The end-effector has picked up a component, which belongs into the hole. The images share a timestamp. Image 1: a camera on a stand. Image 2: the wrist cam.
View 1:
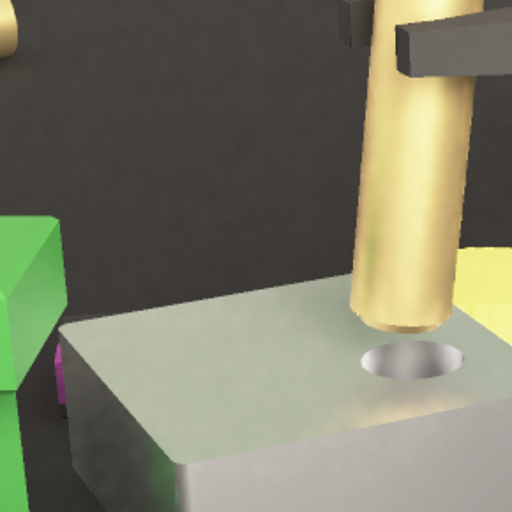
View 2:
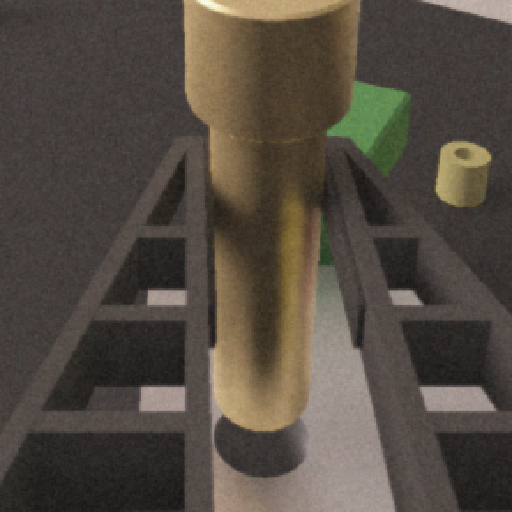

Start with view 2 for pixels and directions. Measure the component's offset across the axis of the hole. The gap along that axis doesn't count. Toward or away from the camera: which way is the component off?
Away from the camera

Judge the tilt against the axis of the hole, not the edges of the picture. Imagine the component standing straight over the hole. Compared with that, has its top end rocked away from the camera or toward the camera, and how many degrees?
Toward the camera, 6.9 degrees.

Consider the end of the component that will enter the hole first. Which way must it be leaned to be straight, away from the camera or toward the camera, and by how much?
Toward the camera, 6.9°
